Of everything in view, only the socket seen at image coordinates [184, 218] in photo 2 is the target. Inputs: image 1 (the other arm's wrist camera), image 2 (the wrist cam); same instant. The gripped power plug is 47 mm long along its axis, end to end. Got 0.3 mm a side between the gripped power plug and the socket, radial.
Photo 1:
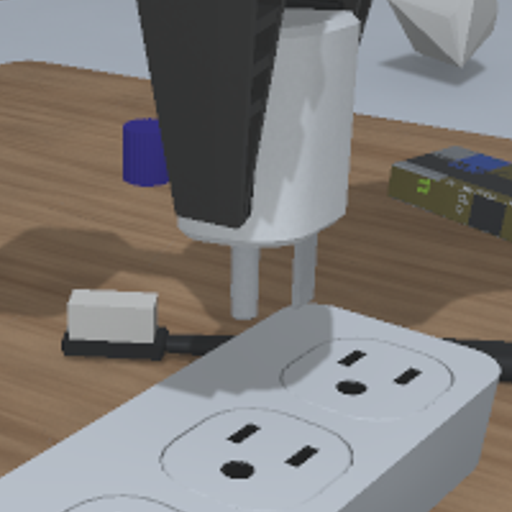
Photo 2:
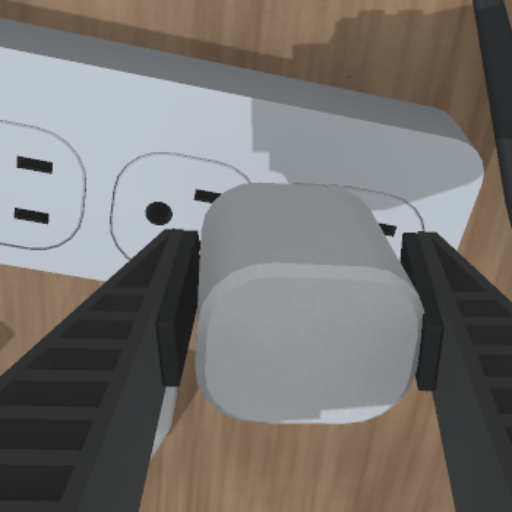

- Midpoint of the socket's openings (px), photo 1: [256, 456]
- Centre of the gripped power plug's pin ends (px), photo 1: [259, 307]
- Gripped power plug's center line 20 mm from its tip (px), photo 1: [262, 195]
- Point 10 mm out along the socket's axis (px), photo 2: [179, 240]
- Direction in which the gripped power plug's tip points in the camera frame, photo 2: [-0.10, -0.36, 0.93]
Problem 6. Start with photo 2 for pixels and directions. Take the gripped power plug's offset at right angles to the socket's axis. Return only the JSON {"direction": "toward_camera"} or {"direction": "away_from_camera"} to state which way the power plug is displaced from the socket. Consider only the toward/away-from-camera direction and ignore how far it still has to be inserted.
{"direction": "toward_camera"}
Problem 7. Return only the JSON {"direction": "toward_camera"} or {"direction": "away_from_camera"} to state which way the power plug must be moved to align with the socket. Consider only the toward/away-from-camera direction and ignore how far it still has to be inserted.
{"direction": "away_from_camera"}
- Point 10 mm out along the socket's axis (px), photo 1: [261, 406]
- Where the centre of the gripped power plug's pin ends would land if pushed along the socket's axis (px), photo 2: [279, 178]
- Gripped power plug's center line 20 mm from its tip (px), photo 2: [290, 260]
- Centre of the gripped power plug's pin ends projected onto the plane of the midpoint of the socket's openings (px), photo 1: [252, 392]
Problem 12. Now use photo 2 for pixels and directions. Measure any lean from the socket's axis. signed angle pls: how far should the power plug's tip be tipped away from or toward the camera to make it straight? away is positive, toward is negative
-5.2°
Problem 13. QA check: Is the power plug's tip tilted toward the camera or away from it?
The tip is tilted 5.2° away from the camera.
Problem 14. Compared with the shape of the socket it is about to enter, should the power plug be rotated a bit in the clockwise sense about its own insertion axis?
Yes
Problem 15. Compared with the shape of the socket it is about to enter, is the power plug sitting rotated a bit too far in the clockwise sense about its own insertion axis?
No
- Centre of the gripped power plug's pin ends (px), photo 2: [279, 215]
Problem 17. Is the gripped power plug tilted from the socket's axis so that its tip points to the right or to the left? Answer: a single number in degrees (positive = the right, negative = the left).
-3.9
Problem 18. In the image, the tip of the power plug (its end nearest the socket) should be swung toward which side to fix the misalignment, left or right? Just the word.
right
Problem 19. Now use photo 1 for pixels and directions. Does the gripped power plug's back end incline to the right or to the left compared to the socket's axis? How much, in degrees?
2.6° left
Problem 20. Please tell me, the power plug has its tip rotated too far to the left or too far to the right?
Too far to the right.
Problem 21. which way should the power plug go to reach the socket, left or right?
right
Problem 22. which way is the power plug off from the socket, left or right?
left
